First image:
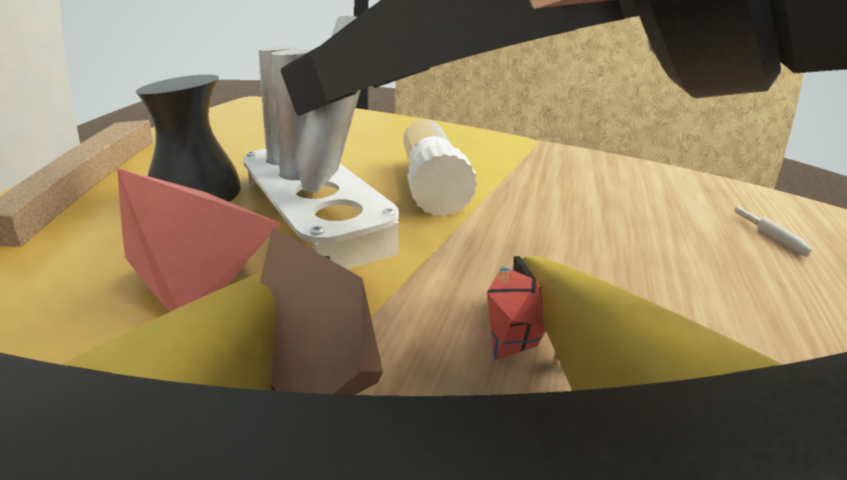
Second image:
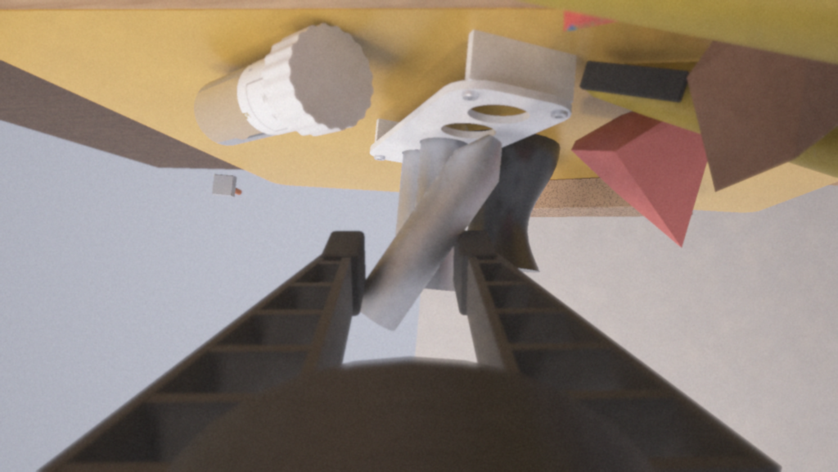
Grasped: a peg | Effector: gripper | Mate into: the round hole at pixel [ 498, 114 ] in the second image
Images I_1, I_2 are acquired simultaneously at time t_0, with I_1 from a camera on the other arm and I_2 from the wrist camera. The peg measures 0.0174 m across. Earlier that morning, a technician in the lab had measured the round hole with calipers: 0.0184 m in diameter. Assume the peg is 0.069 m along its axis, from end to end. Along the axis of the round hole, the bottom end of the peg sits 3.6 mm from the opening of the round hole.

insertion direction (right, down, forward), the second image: [0.09, -0.99, 0.08]
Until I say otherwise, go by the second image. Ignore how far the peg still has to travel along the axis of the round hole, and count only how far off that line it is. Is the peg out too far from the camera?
Yes
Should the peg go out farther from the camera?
No
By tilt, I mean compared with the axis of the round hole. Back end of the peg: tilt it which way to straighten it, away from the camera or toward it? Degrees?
Toward the camera, 3°
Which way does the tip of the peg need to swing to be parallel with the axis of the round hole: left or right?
left
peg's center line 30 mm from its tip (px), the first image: (329,116)
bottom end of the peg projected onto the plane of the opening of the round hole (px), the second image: (495,128)
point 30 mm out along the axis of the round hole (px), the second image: (489,214)
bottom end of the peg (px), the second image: (495,139)
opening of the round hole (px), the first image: (338,209)
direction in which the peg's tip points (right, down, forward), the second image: [0.57, -0.82, -0.04]
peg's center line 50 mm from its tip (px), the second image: (406,267)
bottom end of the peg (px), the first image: (309,191)
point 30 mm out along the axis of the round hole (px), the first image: (334,130)
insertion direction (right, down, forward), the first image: [-0.03, 0.87, 0.49]
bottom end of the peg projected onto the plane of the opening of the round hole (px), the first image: (310,199)
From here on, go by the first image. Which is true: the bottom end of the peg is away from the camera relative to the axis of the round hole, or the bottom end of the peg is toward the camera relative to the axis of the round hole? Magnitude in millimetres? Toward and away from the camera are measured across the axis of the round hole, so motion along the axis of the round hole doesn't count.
away, 10.3 mm
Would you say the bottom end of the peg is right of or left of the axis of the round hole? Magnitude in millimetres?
left, 10.3 mm
